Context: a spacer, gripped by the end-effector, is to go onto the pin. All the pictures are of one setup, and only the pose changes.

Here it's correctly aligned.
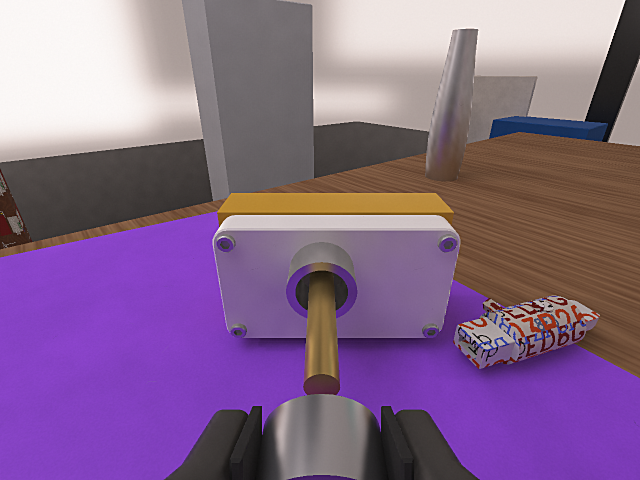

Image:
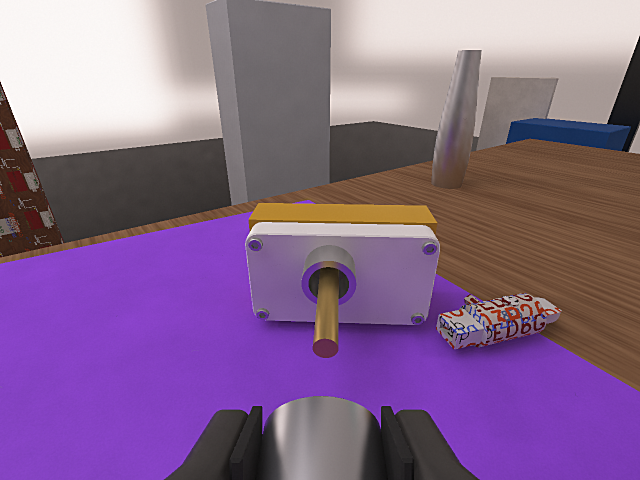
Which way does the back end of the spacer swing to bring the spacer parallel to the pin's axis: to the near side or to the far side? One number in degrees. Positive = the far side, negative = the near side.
-2
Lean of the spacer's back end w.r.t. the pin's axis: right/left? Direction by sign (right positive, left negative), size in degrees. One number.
2
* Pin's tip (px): (325, 348)
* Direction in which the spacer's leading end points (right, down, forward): [0.01, -0.50, 0.87]
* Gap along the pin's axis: 41.8 mm

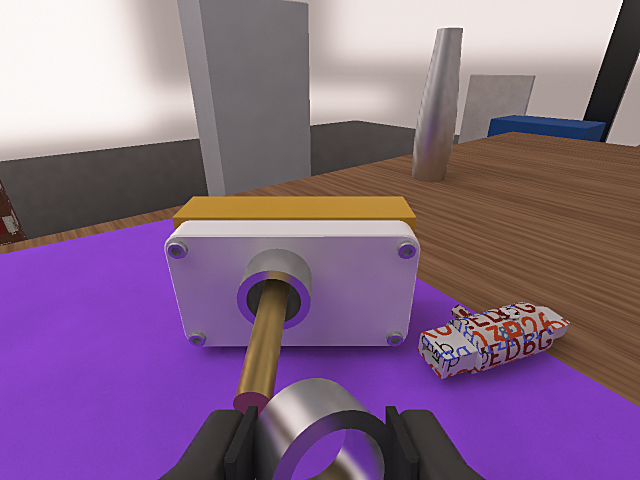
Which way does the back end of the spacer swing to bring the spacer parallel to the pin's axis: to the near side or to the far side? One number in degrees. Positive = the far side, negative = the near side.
29
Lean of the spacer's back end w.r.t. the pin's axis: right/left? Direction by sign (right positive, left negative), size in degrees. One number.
20
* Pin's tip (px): (252, 405)
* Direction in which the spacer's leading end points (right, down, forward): [-0.40, -0.01, 0.92]
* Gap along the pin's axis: 7.5 mm

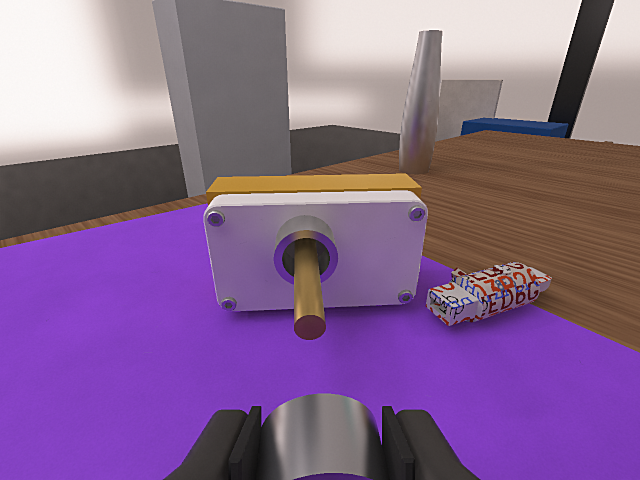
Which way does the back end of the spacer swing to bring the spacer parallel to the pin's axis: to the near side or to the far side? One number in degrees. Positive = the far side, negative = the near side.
0
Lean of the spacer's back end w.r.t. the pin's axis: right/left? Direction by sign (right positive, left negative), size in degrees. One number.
0
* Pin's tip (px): (309, 327)
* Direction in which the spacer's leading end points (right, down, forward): [-0.07, -0.45, 0.89]
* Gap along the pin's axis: 27.8 mm

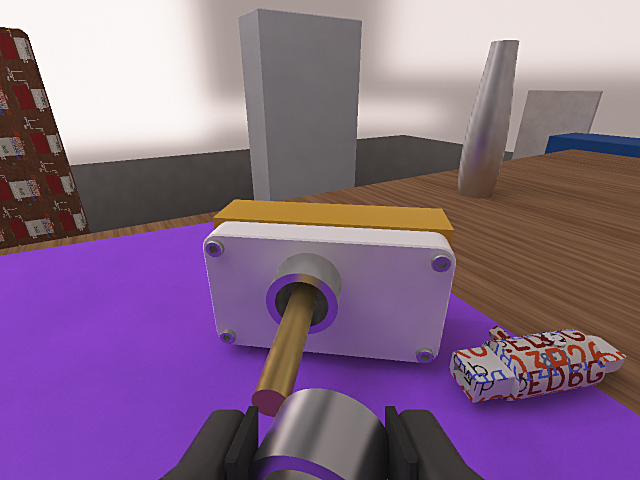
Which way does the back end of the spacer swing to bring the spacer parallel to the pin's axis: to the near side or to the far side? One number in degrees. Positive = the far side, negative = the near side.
1
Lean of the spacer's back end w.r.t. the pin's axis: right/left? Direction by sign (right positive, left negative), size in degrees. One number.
-10
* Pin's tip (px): (270, 403)
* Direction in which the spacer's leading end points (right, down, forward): [0.31, -0.37, 0.88]
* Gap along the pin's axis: 5.7 mm
